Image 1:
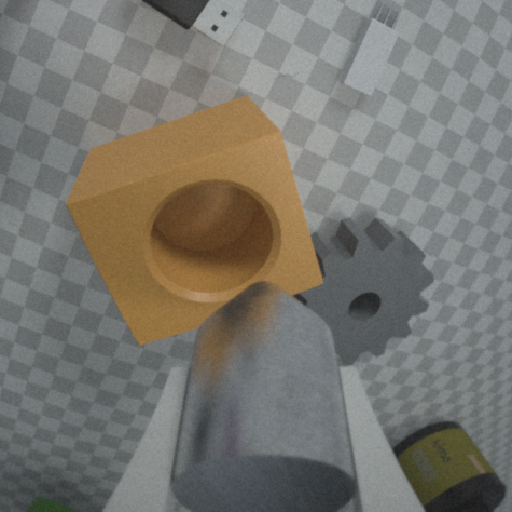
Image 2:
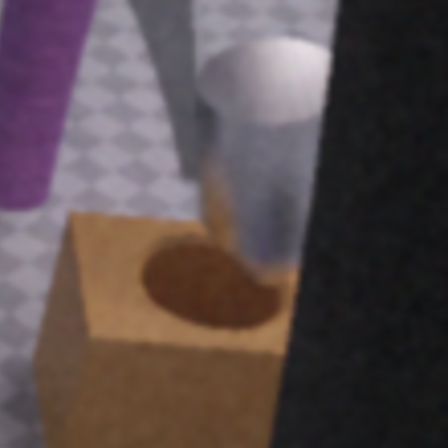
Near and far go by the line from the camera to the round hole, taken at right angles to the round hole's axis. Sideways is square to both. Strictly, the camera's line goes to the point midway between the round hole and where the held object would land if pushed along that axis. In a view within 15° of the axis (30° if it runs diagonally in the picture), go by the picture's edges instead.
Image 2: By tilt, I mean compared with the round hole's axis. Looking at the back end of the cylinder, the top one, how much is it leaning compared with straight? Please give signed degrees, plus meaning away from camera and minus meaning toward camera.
-6.2°
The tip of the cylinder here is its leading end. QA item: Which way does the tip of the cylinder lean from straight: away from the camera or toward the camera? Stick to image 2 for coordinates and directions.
The tip leans 6.2° away from the camera.
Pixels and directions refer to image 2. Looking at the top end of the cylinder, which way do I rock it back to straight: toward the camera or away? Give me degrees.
Away from the camera, 6.2°
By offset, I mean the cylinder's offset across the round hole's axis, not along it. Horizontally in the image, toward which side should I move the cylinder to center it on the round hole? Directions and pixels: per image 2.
The left.
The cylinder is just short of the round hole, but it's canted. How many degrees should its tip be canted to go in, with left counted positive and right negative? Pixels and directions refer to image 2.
+11.7°
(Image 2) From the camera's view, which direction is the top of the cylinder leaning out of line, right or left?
Left
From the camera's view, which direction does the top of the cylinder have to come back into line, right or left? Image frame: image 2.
Right
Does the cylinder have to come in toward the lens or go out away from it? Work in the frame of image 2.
out
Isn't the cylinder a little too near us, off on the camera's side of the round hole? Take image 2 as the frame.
Yes
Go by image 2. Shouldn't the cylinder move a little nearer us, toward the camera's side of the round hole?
No
